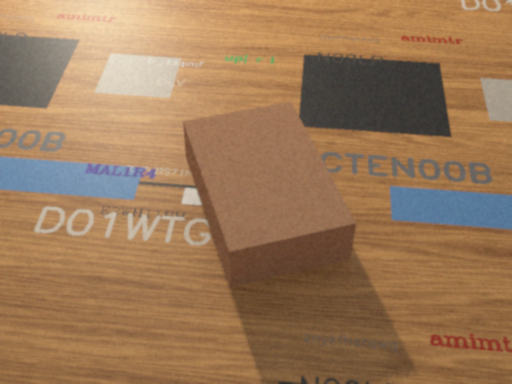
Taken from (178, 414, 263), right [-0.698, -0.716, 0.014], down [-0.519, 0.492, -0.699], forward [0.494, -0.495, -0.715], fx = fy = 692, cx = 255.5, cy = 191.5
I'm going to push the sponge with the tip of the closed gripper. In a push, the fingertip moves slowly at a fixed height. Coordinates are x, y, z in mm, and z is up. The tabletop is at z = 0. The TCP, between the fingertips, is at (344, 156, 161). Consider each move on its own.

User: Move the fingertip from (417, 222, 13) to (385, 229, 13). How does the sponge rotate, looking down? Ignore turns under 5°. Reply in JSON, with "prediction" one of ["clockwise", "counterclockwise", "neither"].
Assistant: {"prediction": "neither"}

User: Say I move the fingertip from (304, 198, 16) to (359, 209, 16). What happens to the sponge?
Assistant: It slides, and turns counterclockwise by about 20° (seen from above).

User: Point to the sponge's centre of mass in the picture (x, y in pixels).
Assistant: (262, 186)
